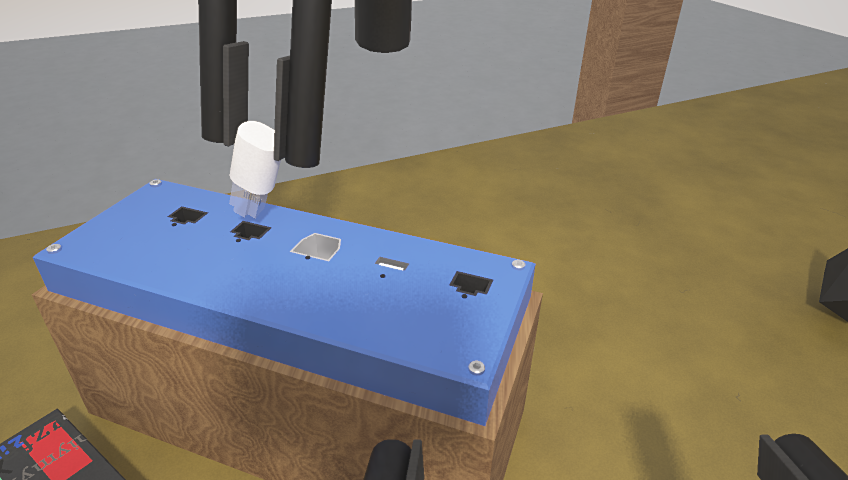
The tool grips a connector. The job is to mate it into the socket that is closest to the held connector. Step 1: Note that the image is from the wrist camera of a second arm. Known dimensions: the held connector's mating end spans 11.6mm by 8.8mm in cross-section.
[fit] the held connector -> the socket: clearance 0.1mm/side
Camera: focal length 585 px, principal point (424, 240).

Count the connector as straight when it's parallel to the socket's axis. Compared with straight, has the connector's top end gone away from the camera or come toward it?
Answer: Toward
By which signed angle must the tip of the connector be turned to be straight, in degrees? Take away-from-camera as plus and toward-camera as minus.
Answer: -20°
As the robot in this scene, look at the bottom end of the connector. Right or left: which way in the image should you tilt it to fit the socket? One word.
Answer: right
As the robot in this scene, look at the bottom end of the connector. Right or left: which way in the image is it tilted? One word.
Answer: left
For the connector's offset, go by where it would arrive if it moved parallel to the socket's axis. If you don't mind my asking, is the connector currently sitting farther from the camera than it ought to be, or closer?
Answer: closer
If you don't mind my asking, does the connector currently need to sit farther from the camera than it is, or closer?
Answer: farther
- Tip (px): (246, 206)
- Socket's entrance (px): (250, 229)
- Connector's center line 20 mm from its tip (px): (254, 171)
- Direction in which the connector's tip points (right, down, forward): [-0.35, 0.61, 0.71]
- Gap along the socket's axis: 12 mm
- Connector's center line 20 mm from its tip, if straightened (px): (238, 160)
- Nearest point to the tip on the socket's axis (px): (246, 204)
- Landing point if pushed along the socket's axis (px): (251, 232)
